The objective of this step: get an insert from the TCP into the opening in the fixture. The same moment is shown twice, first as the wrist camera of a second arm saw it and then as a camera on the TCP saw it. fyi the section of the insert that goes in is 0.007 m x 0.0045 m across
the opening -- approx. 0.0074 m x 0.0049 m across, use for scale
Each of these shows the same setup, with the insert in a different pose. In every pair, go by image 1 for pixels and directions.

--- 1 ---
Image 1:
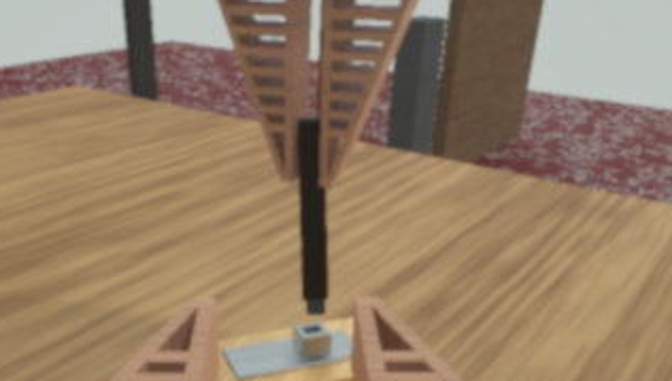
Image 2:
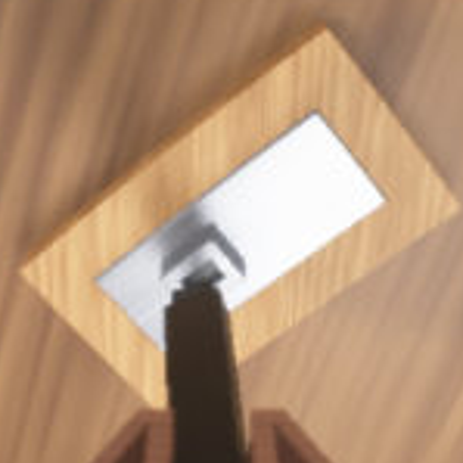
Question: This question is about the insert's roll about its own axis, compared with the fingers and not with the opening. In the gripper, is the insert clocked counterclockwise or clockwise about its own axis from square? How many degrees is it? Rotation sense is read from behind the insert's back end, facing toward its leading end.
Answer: 20 deg counterclockwise
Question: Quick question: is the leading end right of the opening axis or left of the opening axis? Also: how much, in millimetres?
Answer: 1 mm right
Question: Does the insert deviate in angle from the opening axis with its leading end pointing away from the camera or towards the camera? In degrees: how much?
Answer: 2 deg away

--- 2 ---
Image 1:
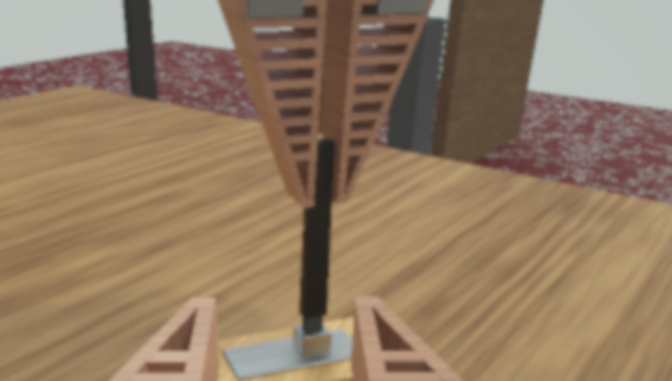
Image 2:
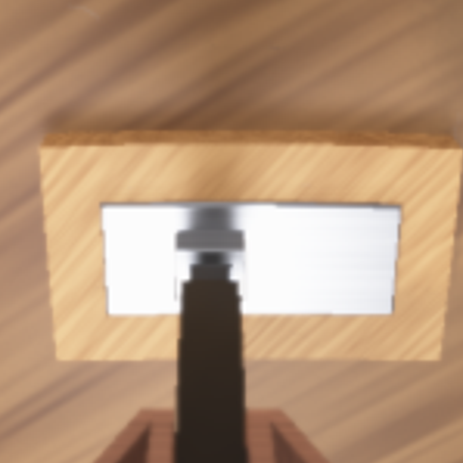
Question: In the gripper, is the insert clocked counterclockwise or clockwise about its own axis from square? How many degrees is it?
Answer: 0 deg
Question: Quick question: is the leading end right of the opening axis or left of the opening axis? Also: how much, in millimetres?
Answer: 0 mm
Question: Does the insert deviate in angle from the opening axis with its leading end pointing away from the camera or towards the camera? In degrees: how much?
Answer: 0 deg

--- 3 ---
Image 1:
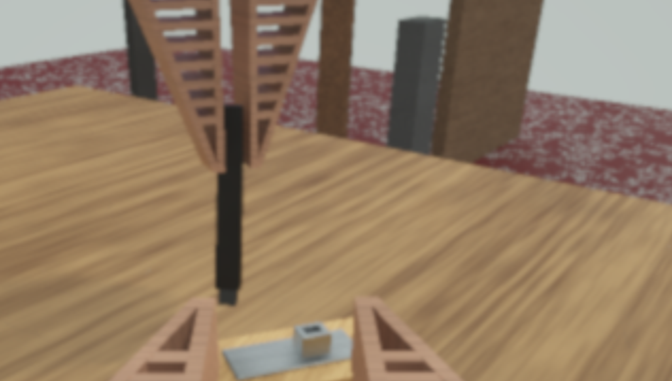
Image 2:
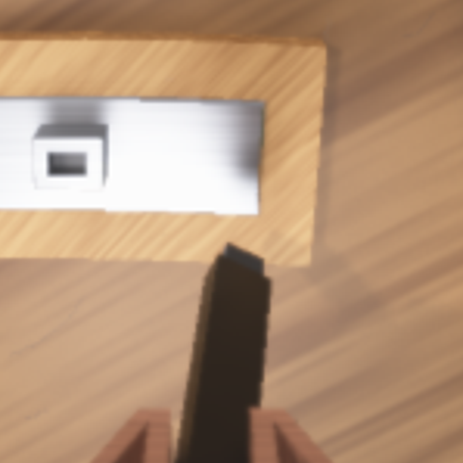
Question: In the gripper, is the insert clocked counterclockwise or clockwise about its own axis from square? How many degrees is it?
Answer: 26 deg clockwise
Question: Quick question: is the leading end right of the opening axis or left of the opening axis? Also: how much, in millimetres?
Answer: 33 mm left
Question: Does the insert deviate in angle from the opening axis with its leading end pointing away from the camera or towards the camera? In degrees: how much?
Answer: 6 deg towards

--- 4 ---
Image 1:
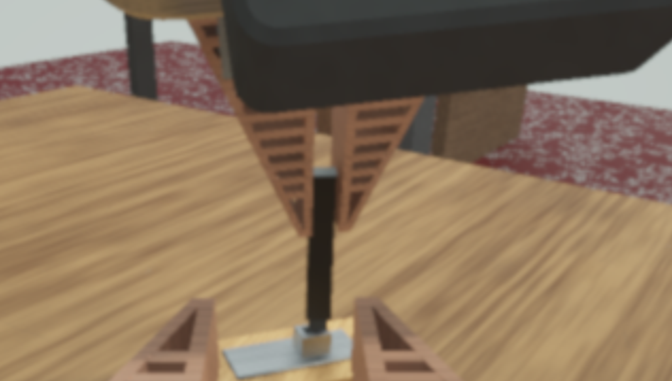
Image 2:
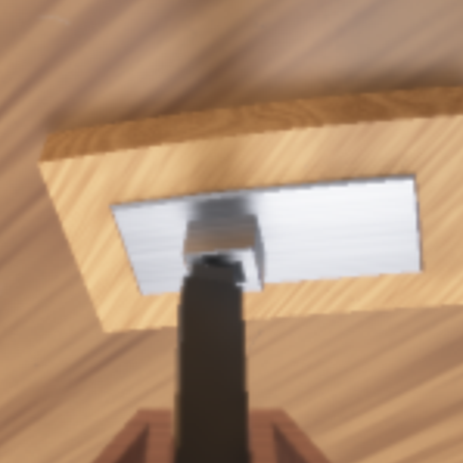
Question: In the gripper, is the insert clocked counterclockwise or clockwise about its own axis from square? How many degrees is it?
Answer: 10 deg clockwise
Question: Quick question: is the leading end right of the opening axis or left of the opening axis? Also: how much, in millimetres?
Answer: 2 mm right
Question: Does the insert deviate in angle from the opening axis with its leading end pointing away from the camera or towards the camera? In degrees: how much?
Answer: 19 deg away
